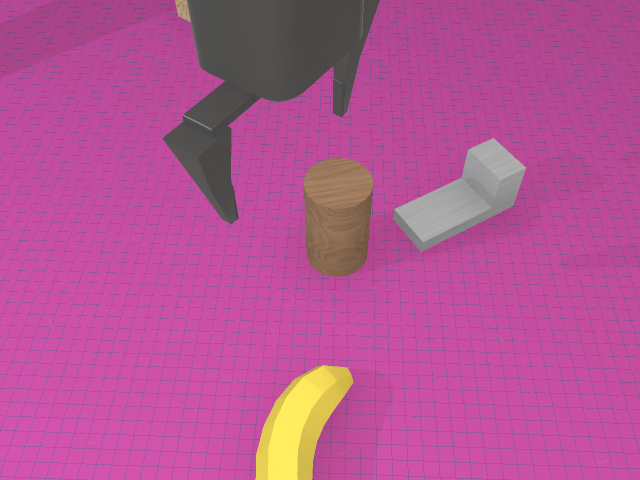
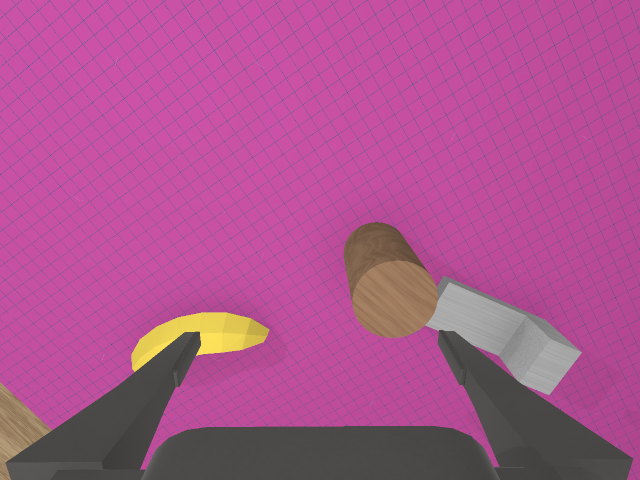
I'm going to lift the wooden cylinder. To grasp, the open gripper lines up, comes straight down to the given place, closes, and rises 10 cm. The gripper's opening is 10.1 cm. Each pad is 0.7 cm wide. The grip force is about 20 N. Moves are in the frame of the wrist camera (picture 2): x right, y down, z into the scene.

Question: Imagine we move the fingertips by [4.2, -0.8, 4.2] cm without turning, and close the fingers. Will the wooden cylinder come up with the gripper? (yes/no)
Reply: no

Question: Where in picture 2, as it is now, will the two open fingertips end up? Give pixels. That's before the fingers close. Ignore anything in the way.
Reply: [303, 303] and [491, 302]

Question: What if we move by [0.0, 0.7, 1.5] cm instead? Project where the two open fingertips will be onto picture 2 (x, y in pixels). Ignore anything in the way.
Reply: [210, 345] and [428, 344]

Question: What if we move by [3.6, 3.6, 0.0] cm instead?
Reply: [286, 421] and [523, 420]
